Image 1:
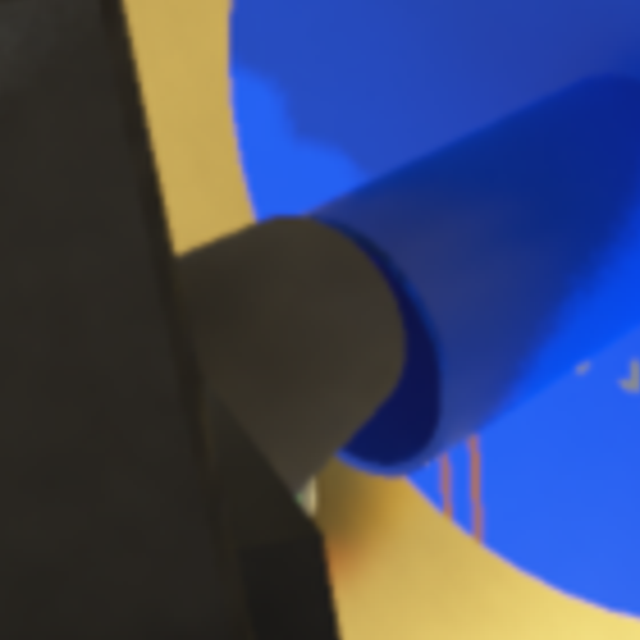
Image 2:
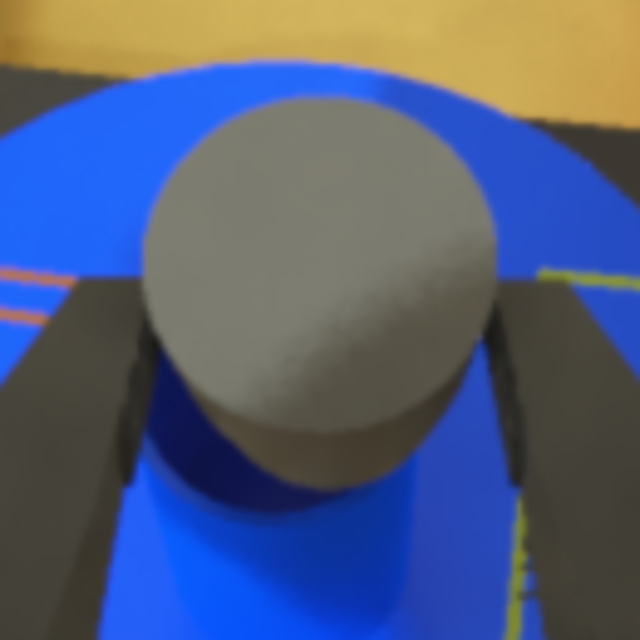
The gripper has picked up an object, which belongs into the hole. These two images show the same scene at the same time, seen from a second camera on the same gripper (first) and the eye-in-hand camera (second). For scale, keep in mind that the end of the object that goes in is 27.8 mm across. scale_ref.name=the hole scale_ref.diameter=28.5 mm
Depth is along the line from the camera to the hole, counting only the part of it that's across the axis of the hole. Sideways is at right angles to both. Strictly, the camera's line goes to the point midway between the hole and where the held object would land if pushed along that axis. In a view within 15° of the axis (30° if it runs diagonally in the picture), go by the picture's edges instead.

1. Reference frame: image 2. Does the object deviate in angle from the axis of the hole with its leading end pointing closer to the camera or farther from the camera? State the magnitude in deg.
farther, 10 degrees
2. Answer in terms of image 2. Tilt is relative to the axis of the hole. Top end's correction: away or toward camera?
away
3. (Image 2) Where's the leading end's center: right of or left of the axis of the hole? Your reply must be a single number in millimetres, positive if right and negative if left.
5.9
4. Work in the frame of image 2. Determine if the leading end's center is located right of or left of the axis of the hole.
right
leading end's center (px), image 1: (312, 317)
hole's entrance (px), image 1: (346, 349)
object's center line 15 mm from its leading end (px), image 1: (225, 378)
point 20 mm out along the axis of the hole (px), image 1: (209, 424)
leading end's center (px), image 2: (330, 377)
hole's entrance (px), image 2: (274, 388)
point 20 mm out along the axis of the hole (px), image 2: (266, 301)
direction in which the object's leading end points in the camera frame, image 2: [0.02, 0.45, 0.89]
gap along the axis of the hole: 4.6 mm
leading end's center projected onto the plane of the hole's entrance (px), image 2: (330, 395)
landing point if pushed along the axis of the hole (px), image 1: (342, 301)
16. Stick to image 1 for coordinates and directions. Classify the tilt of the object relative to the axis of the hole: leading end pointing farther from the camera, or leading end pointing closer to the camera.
farther
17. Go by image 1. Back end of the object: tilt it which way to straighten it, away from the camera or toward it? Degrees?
Away from the camera, 9°
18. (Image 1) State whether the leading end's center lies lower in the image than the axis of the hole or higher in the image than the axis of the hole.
higher
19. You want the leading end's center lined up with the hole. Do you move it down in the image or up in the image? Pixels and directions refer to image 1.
down
